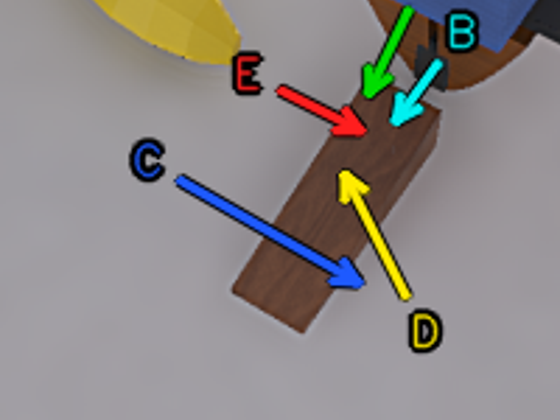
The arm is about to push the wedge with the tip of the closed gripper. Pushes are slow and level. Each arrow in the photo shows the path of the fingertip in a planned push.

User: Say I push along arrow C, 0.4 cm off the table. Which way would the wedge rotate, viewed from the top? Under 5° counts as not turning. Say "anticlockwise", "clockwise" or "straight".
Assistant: anticlockwise

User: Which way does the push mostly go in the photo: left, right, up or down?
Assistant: right

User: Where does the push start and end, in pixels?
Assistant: From [180, 180] to [357, 282]
